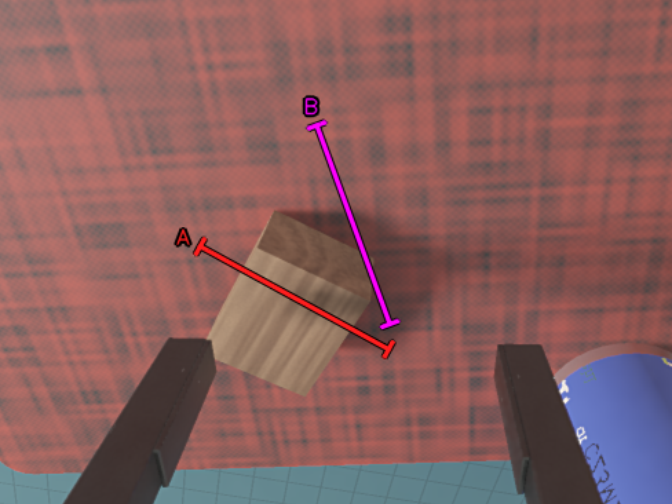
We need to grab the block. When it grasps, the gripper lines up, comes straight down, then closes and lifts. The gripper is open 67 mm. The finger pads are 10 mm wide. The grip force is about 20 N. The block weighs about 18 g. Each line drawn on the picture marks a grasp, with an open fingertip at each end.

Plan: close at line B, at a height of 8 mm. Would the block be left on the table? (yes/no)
yes
